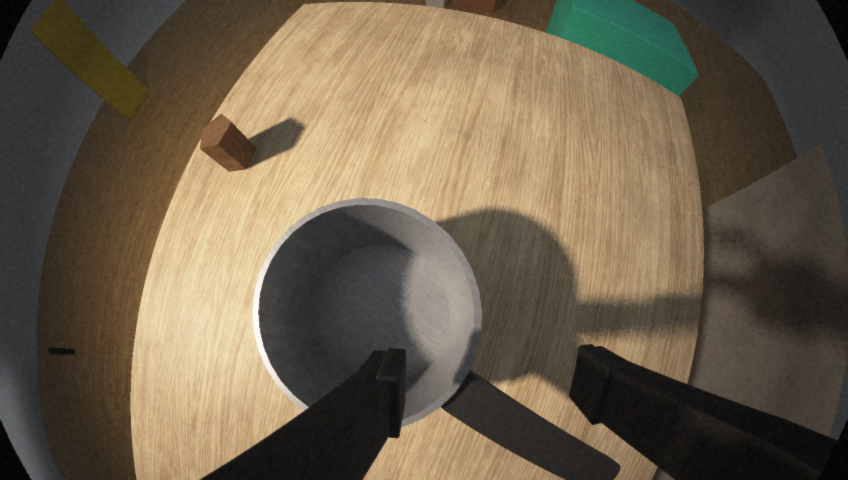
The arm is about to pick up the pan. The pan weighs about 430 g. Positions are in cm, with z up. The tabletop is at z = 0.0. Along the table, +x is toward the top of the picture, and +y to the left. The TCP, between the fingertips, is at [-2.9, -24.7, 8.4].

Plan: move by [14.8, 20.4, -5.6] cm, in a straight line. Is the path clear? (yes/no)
no

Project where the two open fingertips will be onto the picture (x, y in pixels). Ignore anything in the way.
[191, 152] and [244, 143]
